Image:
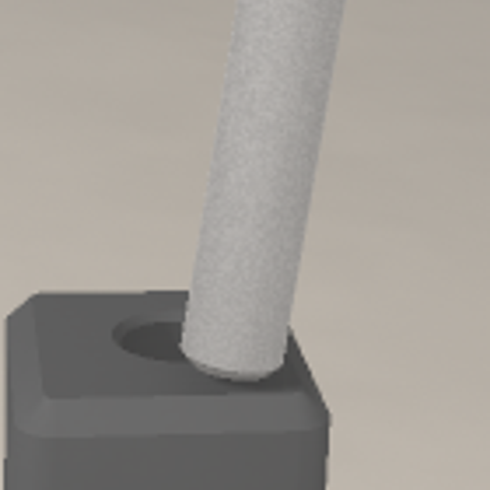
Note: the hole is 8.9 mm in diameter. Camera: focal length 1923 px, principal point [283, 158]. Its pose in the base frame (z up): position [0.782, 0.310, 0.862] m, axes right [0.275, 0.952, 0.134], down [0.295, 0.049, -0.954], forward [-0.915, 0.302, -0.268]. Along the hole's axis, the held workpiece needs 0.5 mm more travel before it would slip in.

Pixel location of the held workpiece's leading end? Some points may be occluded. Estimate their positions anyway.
[229, 365]
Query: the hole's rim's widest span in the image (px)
121 px
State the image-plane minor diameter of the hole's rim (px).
45 px
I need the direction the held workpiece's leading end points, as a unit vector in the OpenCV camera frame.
[-0.16, 0.96, 0.21]
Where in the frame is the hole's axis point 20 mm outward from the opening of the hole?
[189, 71]
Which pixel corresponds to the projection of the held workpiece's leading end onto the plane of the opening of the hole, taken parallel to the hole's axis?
[229, 372]
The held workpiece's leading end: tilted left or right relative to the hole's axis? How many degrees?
left, 7°
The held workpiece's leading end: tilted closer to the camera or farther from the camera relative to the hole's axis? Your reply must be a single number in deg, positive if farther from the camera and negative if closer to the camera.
-4
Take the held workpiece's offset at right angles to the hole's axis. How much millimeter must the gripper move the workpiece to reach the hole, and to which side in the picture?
4 mm to the left
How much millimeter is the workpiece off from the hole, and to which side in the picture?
4 mm to the right
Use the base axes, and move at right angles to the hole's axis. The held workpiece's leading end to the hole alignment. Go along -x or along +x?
-x
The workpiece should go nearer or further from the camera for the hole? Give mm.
Further, 7 mm.
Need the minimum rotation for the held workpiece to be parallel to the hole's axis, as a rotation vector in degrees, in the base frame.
[8, 2, 0]
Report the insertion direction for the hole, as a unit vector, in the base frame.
[0.01, 0.09, -1.00]
